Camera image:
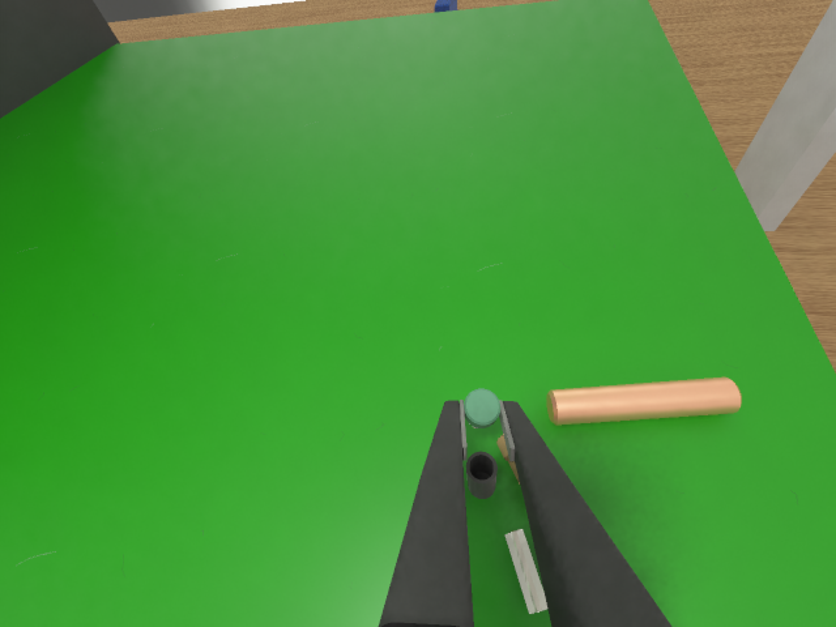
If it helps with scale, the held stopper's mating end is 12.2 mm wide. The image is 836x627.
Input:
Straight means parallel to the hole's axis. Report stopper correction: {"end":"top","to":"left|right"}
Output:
{"end":"top","to":"left"}
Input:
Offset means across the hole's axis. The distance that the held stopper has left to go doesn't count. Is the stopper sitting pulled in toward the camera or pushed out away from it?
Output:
Pushed out away from the camera, 24.3 mm.
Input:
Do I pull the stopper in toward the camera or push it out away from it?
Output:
Pull it in toward the camera, 24.3 mm.
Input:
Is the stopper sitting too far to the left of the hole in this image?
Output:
Yes
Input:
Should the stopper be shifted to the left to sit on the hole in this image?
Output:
No
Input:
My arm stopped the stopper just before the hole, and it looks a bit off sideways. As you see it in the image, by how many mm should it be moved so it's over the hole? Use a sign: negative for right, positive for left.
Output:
-1.7 mm
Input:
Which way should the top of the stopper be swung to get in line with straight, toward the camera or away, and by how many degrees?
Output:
Away from the camera, 12°
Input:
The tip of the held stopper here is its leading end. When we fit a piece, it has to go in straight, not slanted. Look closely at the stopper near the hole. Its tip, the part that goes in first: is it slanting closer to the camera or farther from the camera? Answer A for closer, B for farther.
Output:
B
